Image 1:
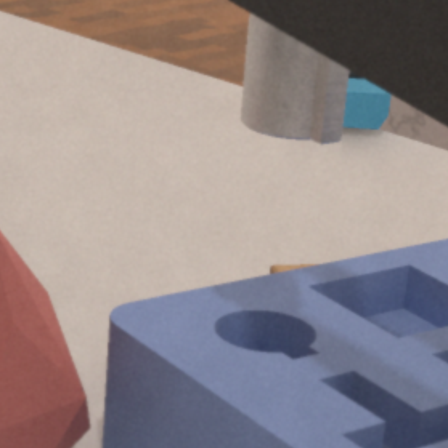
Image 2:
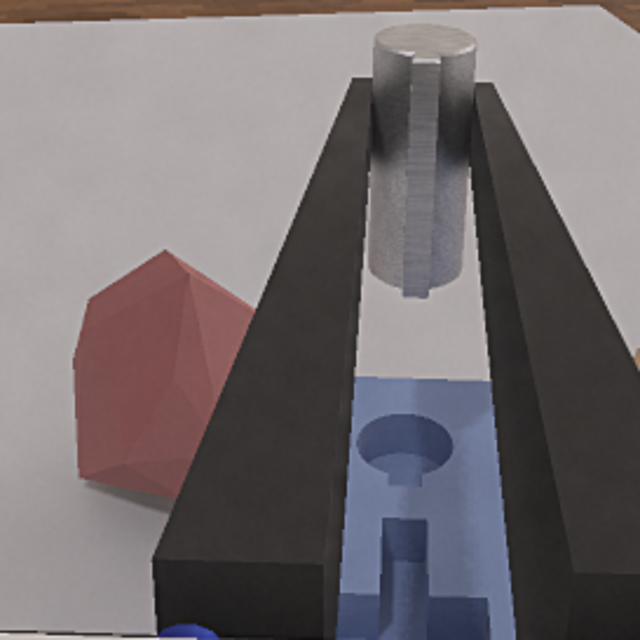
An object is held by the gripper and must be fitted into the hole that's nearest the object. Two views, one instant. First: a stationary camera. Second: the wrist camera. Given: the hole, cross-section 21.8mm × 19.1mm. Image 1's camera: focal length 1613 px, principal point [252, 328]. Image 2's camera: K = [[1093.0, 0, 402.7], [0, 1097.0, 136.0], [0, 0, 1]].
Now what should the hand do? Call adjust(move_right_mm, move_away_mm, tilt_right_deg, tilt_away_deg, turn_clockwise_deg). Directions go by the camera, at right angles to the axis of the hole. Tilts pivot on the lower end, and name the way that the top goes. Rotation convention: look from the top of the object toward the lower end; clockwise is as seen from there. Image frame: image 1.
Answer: adjust(-0.5, 0.1, 0, 0, 0)
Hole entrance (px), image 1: [265, 330]
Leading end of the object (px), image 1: [289, 125]
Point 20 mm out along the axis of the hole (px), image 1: [275, 229]
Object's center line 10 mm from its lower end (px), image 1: [295, 69]
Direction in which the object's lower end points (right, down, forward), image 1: [-0.09, 0.91, 0.40]
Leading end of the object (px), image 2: [414, 266]
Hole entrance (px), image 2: [405, 443]
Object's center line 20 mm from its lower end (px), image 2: [419, 166]
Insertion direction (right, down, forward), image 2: [-0.04, 0.92, 0.38]
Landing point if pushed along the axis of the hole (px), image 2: [406, 445]
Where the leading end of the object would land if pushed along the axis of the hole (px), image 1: [268, 331]
